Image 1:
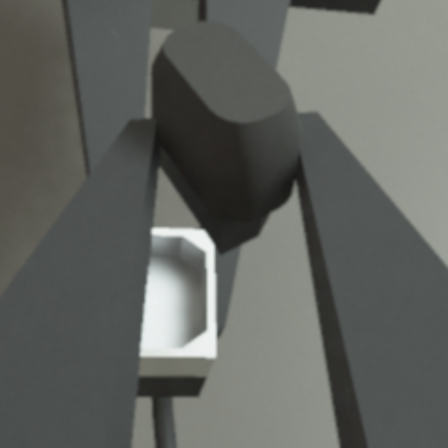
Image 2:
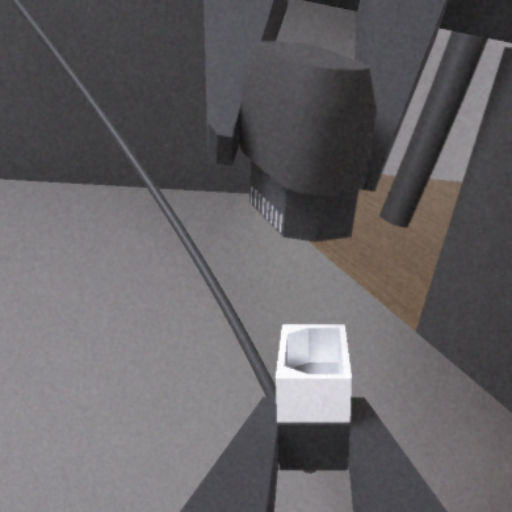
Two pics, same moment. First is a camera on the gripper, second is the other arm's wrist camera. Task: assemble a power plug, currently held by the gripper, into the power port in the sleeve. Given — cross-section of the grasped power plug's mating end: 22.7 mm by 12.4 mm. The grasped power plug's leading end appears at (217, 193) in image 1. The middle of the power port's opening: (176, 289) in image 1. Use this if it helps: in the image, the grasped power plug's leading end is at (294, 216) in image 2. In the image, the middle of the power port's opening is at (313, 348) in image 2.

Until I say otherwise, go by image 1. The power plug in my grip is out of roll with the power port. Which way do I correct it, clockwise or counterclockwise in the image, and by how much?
Clockwise, by 28.2°.

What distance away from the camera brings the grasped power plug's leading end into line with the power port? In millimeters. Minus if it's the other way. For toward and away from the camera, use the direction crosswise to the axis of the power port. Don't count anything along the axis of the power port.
-5

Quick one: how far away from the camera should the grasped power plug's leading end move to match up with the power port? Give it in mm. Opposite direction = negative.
-5

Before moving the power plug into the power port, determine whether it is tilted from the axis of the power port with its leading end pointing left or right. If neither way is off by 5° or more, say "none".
right

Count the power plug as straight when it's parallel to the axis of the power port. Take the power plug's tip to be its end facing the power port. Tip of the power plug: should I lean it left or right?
Left.

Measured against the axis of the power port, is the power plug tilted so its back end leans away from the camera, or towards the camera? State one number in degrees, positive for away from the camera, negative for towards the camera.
+8.4
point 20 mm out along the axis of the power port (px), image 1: (188, 242)
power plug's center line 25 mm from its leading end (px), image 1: (224, 86)
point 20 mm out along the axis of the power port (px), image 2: (313, 263)
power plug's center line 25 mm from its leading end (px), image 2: (307, 78)
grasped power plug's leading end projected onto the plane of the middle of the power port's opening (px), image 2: (296, 356)
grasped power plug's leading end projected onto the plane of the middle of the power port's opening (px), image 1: (195, 271)
